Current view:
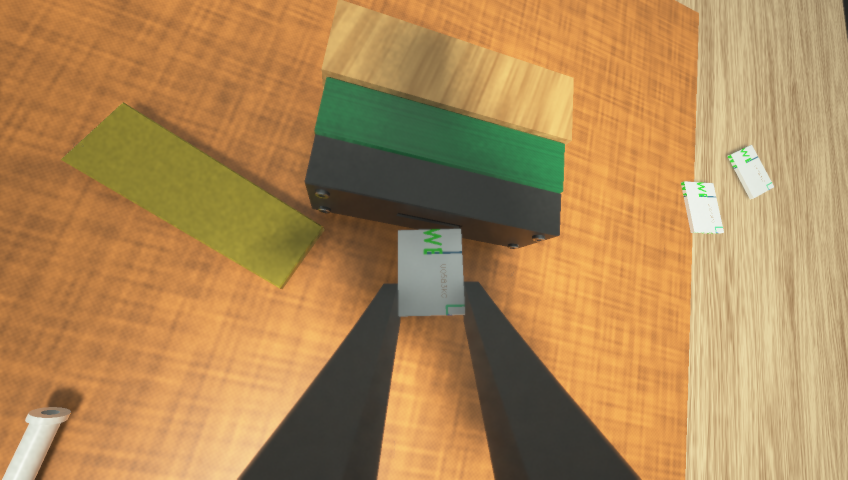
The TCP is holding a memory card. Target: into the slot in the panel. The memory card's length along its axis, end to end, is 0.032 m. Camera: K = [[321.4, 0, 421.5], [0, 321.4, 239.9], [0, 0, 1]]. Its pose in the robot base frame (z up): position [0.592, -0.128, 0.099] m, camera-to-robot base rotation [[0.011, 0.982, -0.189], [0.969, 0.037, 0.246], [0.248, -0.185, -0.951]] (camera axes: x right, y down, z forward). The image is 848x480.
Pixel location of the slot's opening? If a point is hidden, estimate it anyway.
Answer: (429, 220)

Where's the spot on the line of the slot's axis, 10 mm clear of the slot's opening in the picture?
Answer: (426, 245)

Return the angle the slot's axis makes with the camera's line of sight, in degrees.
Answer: 73 deg

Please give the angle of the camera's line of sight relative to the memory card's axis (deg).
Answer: 76 deg

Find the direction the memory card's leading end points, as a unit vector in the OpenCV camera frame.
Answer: [-0.02, -0.98, 0.20]

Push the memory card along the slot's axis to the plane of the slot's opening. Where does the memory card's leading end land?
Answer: (430, 220)

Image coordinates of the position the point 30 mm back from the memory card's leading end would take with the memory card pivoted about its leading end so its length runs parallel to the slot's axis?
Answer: (419, 309)

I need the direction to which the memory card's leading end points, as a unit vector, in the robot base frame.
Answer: [-1.00, -0.01, -0.02]

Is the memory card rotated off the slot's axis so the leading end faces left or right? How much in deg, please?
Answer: Left, 9 deg

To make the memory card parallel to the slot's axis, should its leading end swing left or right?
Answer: Right

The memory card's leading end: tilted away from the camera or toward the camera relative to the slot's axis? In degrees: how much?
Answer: Toward, 1 deg

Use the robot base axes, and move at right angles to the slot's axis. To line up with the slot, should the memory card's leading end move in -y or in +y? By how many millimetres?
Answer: 0.0 mm

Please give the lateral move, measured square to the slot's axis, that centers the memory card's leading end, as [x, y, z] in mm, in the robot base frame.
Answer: [0.0, 0.0, -0.9]

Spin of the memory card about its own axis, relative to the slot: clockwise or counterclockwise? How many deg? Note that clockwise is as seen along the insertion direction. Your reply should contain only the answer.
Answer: Counterclockwise, 16 deg
